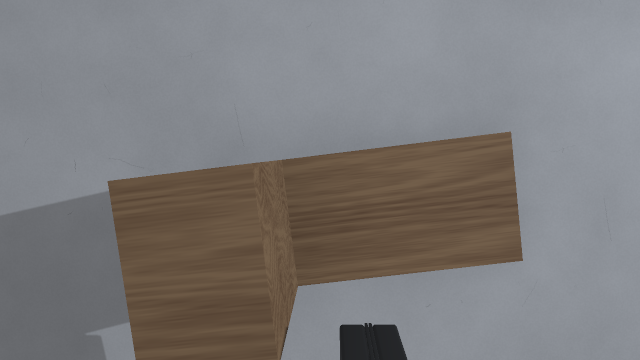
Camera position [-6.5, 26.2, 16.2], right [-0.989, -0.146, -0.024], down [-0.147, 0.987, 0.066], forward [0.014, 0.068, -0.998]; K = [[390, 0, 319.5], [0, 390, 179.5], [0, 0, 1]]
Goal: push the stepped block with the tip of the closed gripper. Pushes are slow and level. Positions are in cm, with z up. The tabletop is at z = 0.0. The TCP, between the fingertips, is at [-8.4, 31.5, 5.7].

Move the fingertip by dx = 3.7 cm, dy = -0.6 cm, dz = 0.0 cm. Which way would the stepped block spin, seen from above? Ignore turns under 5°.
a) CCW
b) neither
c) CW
c

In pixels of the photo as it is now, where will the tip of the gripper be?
[238, 314]

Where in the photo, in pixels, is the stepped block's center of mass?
[281, 232]

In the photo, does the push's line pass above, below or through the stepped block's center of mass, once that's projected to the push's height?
Below it
